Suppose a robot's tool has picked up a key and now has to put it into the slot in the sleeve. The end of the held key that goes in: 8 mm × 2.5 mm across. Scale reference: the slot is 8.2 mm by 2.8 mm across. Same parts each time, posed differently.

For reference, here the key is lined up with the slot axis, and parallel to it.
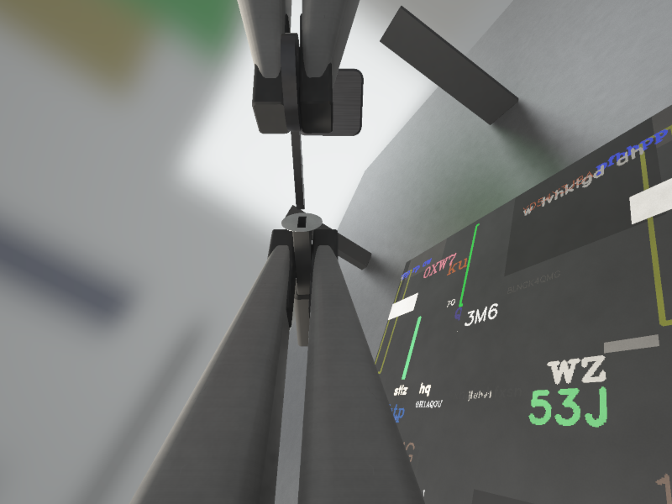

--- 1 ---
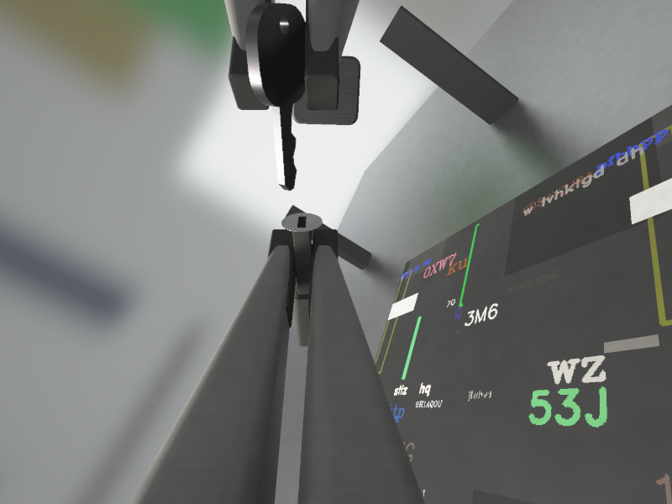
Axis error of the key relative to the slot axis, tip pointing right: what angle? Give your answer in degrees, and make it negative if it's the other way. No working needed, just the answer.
-1.0
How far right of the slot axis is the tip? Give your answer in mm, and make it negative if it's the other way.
-3.5
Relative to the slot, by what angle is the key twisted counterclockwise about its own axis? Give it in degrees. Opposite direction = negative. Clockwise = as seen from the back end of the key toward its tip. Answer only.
-28.5
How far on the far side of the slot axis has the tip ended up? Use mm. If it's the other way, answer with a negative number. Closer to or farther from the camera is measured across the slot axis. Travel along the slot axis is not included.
1.2
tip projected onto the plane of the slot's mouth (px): (291, 221)
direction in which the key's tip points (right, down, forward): [-0.01, 0.84, 0.54]

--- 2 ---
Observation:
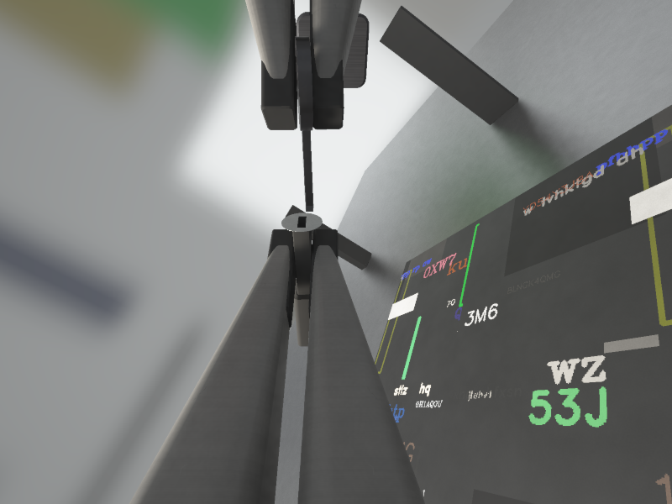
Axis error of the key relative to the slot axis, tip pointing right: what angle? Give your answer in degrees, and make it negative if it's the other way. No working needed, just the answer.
-0.4
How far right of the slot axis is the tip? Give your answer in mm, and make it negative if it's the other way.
2.7
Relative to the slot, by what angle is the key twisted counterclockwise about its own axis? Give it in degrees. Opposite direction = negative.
5.1
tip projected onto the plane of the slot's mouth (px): (310, 221)
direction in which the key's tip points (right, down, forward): [0.01, 0.90, 0.44]

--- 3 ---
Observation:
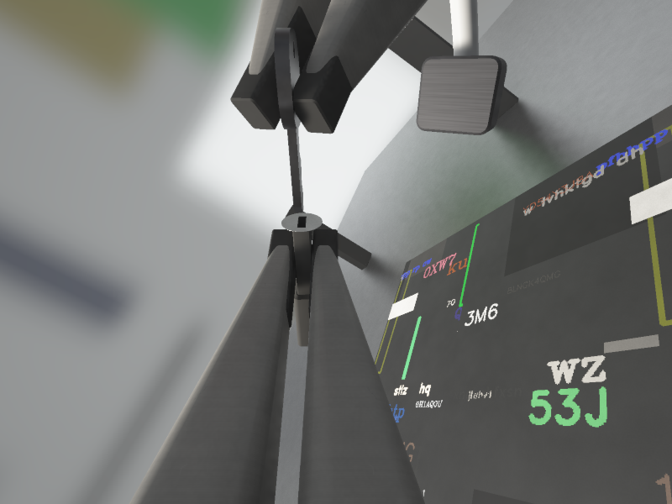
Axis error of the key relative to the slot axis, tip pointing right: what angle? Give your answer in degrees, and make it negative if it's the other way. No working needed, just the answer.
0.4
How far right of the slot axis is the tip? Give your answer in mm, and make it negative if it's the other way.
-0.6
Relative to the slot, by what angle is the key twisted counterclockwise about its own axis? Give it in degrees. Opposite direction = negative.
-1.7
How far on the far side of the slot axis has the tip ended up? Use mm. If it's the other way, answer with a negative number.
-4.8
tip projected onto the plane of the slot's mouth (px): (300, 228)
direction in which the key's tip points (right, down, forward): [0.02, 0.87, 0.49]

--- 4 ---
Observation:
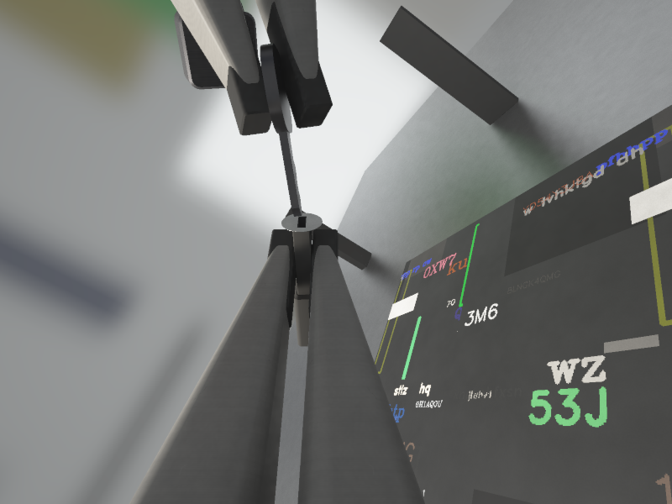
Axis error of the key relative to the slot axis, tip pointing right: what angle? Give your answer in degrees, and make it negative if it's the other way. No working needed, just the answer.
5.5
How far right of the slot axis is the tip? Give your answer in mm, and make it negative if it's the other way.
-1.1
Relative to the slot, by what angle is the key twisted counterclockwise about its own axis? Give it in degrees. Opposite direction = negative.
-0.4
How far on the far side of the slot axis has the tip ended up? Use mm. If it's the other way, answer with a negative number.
-2.9
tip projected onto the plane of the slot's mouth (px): (298, 226)
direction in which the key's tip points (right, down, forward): [0.14, 0.96, 0.25]

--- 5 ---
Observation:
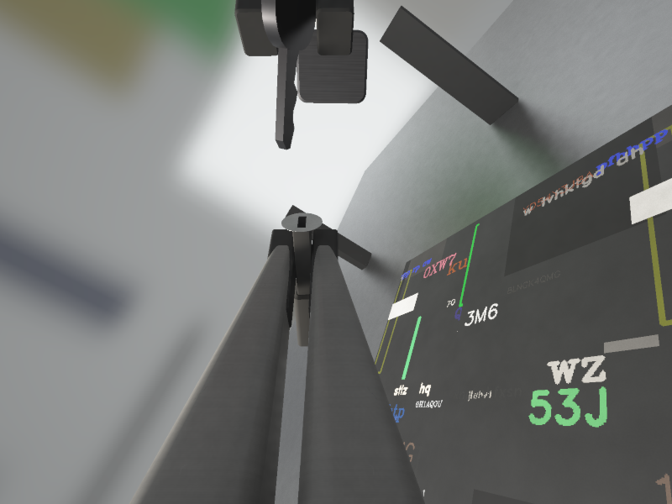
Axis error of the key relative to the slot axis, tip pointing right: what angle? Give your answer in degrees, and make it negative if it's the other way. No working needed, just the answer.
-7.5
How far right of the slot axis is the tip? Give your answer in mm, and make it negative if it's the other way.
-3.7
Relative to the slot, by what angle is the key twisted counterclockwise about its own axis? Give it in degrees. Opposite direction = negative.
-21.6
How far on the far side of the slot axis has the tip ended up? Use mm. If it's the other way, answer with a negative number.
-1.9
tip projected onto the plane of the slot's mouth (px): (291, 225)
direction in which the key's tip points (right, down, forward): [-0.12, 0.86, 0.49]
